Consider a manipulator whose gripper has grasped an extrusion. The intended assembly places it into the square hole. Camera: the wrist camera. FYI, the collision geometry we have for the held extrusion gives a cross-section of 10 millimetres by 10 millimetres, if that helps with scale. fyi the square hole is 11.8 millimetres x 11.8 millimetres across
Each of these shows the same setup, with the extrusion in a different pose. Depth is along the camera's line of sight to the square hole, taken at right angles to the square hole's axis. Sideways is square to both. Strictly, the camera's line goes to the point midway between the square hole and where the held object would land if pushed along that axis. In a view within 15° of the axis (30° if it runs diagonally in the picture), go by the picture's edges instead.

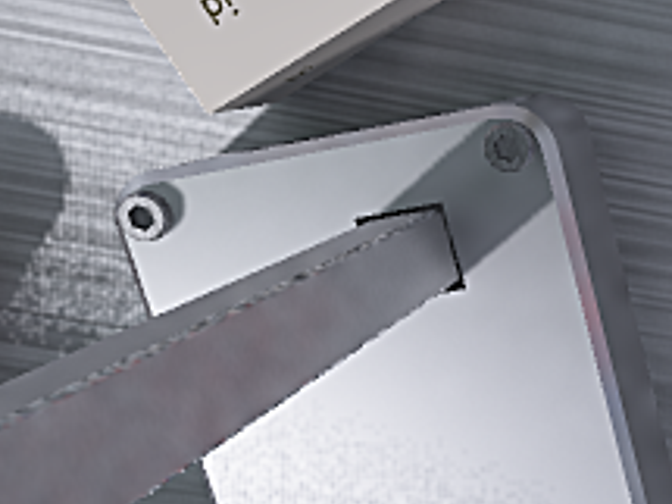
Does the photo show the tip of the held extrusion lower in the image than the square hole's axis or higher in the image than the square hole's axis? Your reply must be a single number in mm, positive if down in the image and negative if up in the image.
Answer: -0.1
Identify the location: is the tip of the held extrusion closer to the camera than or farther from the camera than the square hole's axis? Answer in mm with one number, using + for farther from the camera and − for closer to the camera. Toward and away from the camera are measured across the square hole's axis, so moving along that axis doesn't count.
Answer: -0.4
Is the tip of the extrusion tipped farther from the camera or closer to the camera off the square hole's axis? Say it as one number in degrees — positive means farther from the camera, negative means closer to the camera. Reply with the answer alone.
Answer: 0
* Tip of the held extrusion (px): (412, 252)
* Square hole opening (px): (410, 254)
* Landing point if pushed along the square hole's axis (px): (413, 251)

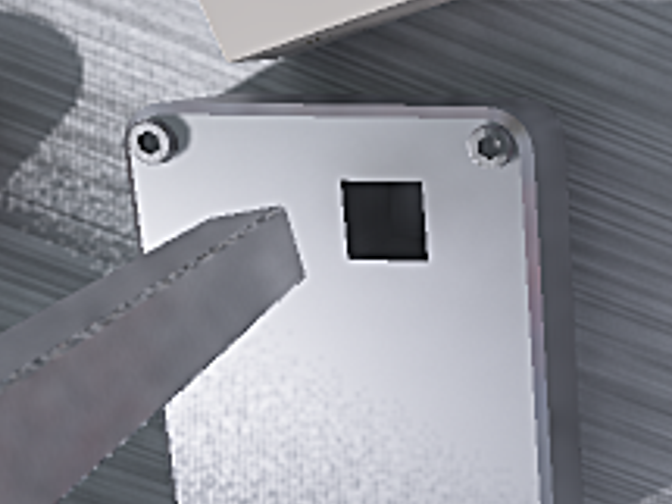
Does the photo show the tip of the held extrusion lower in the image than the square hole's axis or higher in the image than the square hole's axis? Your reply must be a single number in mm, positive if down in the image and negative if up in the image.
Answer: -3.3
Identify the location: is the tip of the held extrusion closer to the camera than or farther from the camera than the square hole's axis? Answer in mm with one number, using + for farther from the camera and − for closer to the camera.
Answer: 7.9
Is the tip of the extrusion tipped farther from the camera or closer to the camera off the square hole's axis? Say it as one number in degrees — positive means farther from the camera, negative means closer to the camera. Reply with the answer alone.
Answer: 9
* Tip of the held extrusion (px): (255, 249)
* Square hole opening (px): (384, 221)
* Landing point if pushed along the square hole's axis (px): (325, 221)

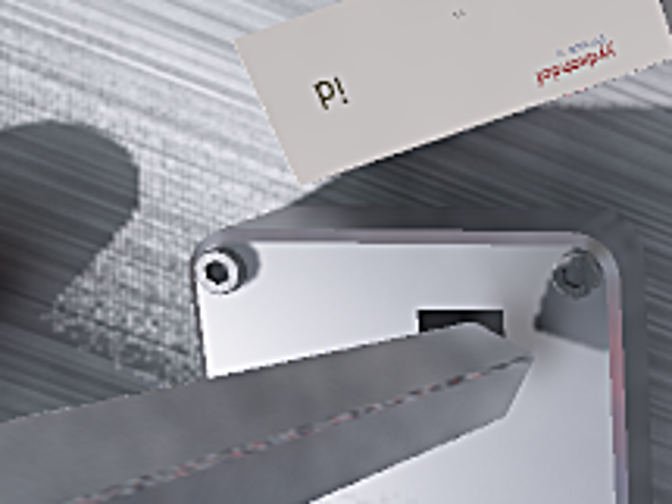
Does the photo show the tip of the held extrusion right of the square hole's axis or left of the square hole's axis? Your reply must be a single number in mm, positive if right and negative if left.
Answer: 5.6
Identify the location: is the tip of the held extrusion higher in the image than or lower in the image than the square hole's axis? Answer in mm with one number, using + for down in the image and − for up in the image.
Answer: 0.5
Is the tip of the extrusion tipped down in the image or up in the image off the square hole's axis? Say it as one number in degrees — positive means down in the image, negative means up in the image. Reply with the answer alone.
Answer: 9
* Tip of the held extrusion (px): (487, 370)
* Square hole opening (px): (463, 350)
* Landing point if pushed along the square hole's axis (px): (503, 353)

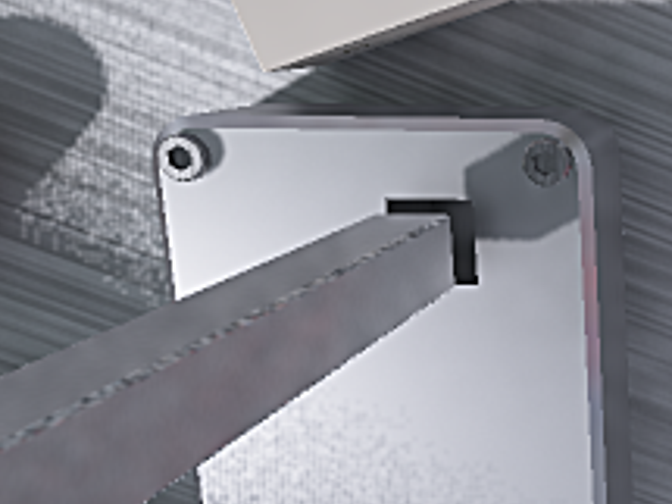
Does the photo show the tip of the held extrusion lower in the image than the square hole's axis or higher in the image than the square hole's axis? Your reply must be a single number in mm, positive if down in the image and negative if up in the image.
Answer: 0.0
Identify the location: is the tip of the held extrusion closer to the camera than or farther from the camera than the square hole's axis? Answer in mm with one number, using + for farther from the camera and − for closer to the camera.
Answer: 0.0
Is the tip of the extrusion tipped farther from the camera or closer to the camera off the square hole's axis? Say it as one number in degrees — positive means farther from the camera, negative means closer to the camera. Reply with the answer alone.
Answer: 0
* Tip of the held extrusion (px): (413, 252)
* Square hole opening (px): (431, 241)
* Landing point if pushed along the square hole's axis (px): (431, 241)

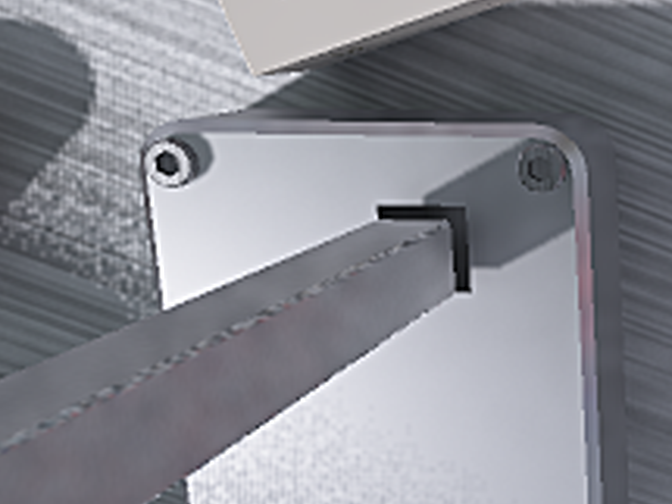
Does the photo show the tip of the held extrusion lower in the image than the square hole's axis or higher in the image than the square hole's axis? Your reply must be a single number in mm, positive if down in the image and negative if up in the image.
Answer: 0.4
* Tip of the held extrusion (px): (414, 257)
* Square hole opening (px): (424, 249)
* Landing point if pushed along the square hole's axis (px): (424, 252)

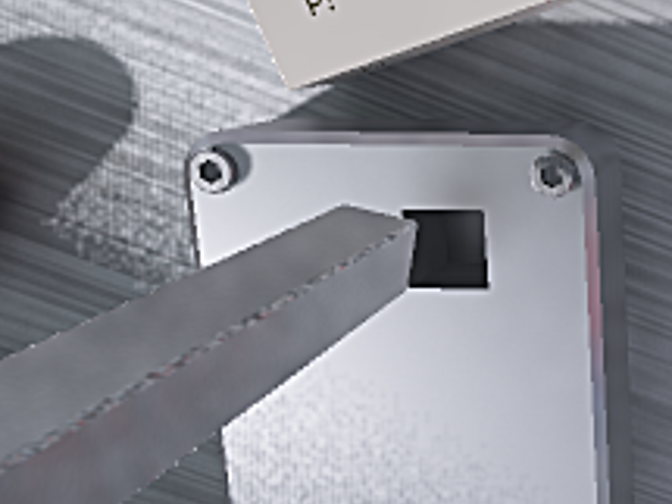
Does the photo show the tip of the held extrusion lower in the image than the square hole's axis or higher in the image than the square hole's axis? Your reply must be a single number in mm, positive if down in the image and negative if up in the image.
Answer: -4.8
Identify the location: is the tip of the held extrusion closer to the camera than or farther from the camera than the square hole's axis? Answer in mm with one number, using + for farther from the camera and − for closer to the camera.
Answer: 1.2
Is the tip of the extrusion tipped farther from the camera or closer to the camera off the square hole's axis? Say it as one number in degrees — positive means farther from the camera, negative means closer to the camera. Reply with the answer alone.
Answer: 2
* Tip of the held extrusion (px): (373, 249)
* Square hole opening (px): (445, 249)
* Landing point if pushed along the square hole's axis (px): (420, 224)

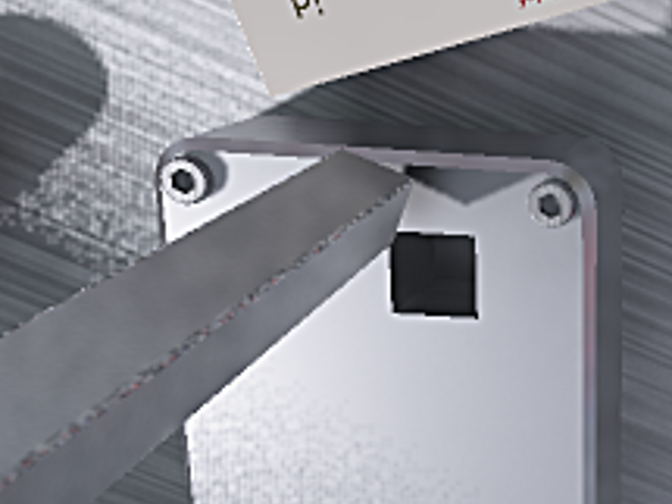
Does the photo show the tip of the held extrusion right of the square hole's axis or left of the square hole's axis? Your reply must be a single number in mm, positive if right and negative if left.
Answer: -5.4
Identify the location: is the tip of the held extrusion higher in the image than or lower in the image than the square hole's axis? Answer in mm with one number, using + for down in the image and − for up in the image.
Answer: -12.0
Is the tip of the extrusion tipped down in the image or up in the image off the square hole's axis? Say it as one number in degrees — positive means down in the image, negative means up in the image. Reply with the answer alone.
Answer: -1
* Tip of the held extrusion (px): (365, 198)
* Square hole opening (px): (433, 275)
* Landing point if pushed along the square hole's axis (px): (382, 188)

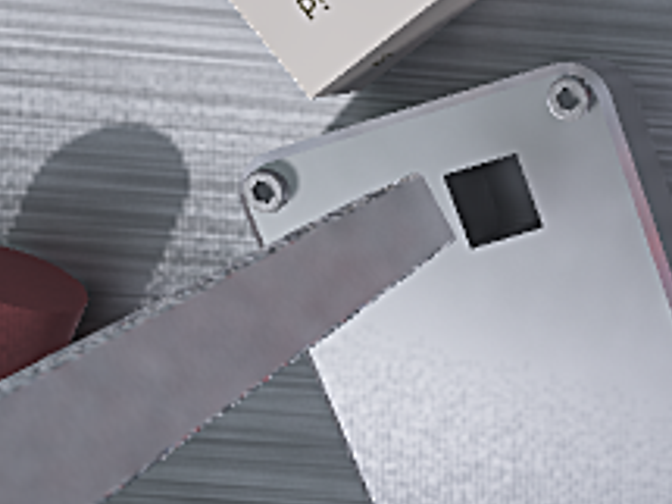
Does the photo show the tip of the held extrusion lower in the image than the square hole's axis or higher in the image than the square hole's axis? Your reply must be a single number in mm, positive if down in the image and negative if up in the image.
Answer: -2.7
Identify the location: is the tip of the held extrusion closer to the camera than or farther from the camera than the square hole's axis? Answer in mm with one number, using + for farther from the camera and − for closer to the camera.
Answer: 3.0
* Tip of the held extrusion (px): (405, 220)
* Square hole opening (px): (493, 201)
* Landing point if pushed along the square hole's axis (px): (467, 193)
